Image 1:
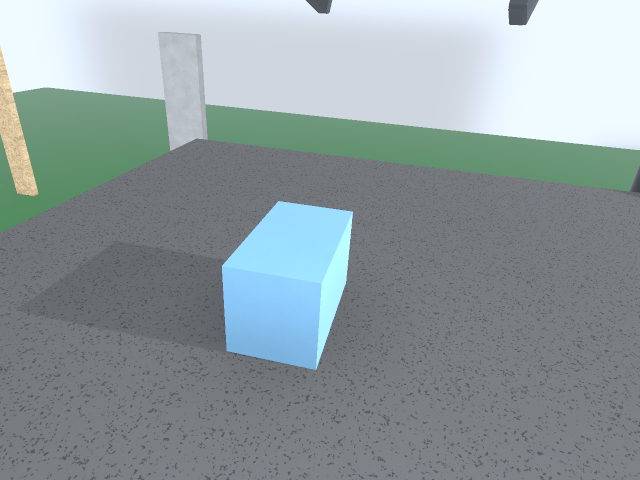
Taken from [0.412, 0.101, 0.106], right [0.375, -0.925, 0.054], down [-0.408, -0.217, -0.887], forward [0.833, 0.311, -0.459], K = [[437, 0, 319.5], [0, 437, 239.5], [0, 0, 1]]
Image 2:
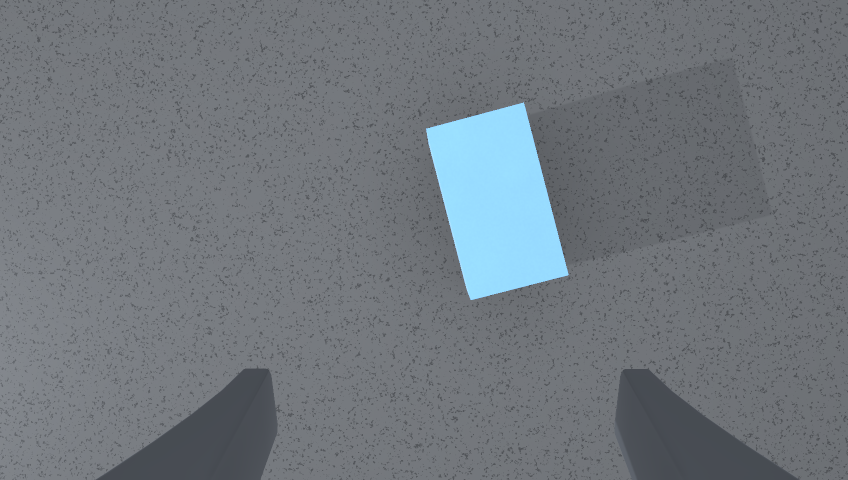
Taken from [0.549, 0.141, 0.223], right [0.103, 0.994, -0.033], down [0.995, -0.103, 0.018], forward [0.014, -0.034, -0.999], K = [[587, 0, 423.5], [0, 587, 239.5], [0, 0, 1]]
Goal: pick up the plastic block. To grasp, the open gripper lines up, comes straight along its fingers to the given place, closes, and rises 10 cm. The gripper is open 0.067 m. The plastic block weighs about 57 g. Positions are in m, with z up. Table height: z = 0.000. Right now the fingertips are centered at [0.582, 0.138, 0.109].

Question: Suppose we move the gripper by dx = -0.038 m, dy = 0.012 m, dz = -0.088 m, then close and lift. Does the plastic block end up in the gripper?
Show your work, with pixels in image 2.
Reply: Open fingertips: [370, 215] and [565, 213]
Their height above the table: 0.021 m
Way in: clear.
The fingers overlap it by 0.018 m from their tips.
Width at the pads: 0.033 m
Once gripped, the pads press on it head-on.
Weight: about 57 g
Center of mass: [492, 204]
The pads can hold that.
Answer: Yes.

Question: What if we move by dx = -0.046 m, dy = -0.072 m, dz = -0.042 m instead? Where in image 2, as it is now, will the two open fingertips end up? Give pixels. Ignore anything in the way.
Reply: [38, 212] and [282, 211]

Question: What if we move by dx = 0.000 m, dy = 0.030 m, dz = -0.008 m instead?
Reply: [424, 375] and [749, 375]

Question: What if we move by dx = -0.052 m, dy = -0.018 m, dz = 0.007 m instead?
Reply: [135, 143] and [499, 139]

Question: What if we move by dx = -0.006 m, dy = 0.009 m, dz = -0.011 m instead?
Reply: [329, 354] and [644, 354]
